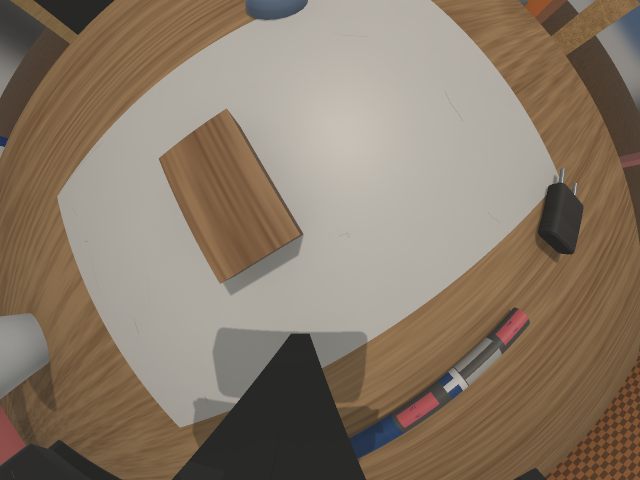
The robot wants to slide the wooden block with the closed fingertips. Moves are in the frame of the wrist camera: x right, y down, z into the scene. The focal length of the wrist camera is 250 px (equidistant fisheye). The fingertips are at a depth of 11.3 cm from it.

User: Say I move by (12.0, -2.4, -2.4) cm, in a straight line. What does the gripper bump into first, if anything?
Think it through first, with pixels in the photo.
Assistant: Path of the gripper's tip: (300, 341) to (542, 289)
Height above the table: 1.1 cm to 3.5 cm
Nothing is in the way.
Answer: Nothing

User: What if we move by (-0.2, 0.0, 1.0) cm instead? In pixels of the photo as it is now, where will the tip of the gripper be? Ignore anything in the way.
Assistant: (297, 333)
